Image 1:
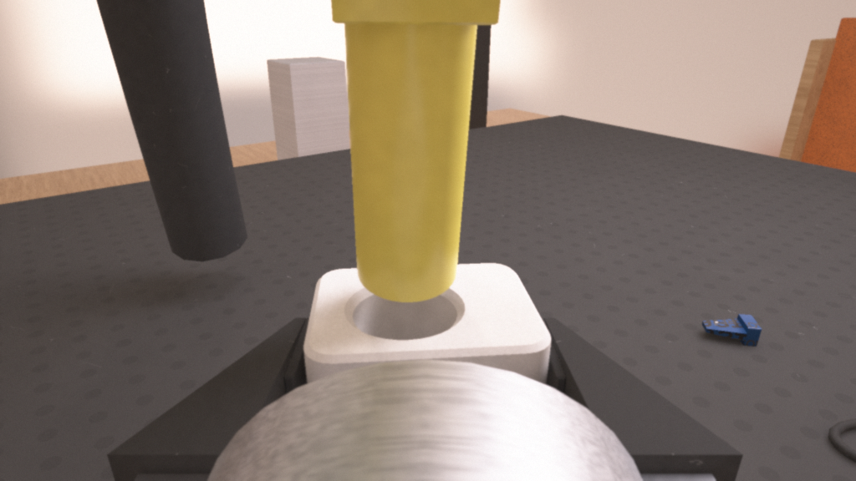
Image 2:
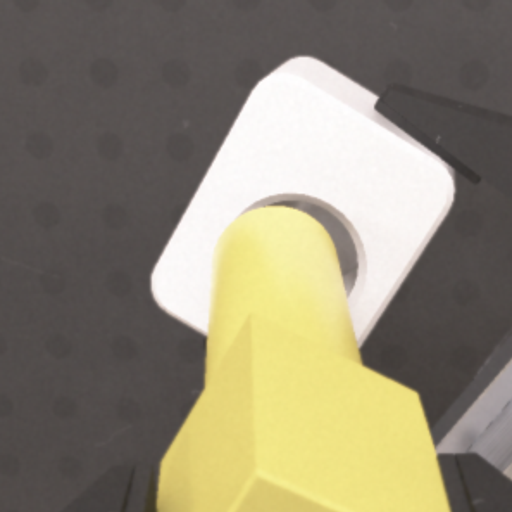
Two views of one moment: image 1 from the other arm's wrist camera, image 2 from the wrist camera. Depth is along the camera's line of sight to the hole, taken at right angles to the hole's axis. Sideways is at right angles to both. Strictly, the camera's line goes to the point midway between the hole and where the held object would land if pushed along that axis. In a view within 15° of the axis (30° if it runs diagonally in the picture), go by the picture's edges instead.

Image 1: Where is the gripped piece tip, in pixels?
x=407, y=269
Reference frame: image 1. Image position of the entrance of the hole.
x=404, y=306
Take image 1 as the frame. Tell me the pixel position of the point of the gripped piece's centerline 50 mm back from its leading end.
x=409, y=73
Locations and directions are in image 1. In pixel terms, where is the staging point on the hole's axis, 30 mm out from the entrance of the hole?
x=403, y=194
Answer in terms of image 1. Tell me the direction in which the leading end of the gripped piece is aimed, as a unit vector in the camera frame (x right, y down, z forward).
[-0.03, 0.82, 0.58]
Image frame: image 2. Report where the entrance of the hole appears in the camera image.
x=293, y=266
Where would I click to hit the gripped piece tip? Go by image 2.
x=274, y=266
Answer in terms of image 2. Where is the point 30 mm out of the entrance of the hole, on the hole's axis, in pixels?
x=269, y=313
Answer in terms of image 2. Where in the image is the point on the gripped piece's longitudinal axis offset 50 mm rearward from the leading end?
x=285, y=385
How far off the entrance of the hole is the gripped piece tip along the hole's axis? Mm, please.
8.9 mm
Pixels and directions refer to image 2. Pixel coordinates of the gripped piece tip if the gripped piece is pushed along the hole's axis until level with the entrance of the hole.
x=281, y=254
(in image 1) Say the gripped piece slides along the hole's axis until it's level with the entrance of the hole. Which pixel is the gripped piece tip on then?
x=407, y=299
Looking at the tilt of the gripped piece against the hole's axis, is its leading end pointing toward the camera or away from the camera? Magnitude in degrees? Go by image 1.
away, 12°
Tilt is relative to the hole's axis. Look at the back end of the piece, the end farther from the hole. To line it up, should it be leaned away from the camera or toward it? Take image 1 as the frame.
Away
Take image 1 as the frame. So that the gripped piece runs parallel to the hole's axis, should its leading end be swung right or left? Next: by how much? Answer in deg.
right, 1°
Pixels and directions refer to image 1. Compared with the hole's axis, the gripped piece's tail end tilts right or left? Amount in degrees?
right, 1°
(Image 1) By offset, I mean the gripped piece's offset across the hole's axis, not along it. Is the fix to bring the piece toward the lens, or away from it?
Toward the lens, 3.3 mm.
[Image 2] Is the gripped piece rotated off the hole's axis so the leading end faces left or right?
left
